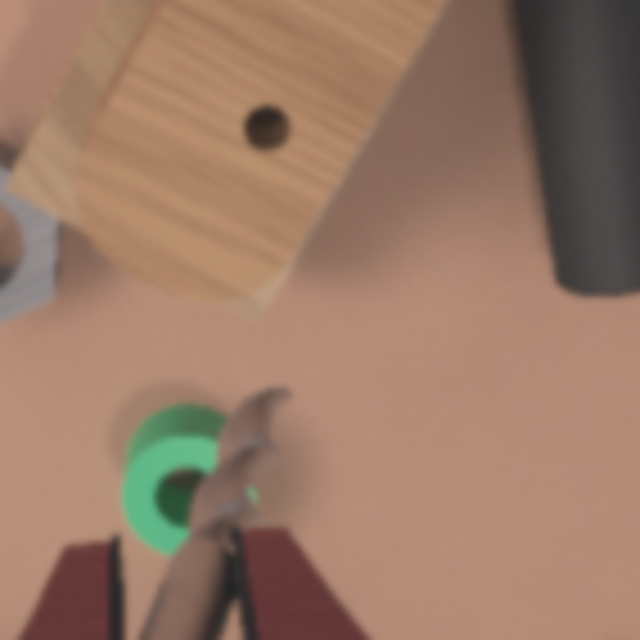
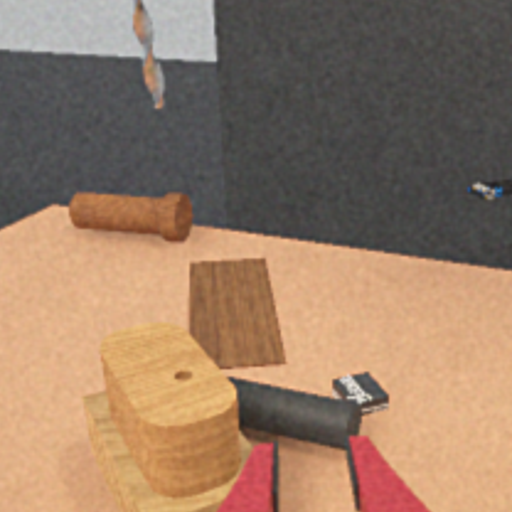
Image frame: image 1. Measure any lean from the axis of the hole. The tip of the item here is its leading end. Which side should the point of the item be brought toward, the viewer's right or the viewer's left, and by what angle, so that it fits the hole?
The viewer's left, 8.7°

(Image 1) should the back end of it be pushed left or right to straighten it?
right

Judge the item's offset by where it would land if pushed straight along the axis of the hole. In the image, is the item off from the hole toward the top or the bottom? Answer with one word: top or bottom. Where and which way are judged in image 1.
bottom

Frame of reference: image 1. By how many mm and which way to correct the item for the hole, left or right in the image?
3 mm right

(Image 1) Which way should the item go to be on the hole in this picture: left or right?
right
